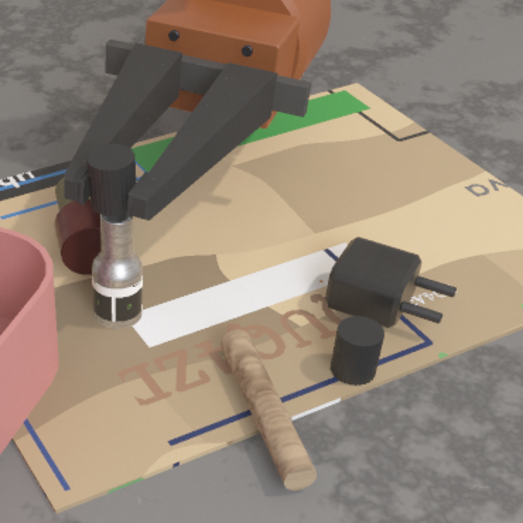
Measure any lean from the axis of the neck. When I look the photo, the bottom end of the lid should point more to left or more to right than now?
left
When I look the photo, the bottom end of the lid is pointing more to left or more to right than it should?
right
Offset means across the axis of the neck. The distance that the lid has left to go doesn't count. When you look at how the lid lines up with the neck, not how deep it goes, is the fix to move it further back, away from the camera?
Yes
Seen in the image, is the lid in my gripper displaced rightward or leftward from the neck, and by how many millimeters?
Leftward, 1 mm
